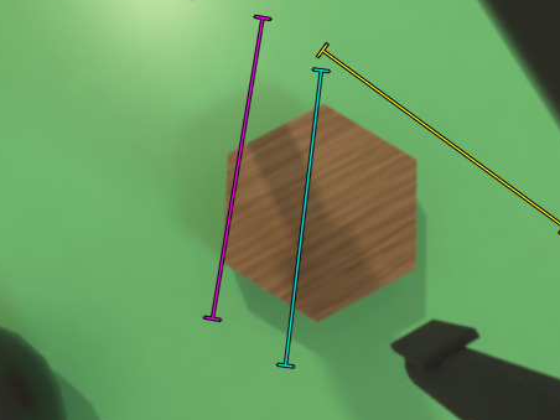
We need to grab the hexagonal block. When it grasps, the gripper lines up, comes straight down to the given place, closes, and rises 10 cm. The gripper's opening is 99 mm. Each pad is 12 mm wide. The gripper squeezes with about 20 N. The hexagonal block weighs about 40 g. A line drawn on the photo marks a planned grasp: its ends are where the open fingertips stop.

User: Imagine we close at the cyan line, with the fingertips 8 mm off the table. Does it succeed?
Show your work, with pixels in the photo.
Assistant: Open fingertips: (285, 365) and (321, 70)
Way in: clear.
The fingers overlap it by 15 mm from their tips.
Width at the pads: 65 mm
Once gripped, the pads press on it about 10° from head-on.
Weight: about 40 g
Center of mass: (318, 215), 5 mm horizontally from the middle of where it's gripped
The pads can hold that.
Answer: Yes.
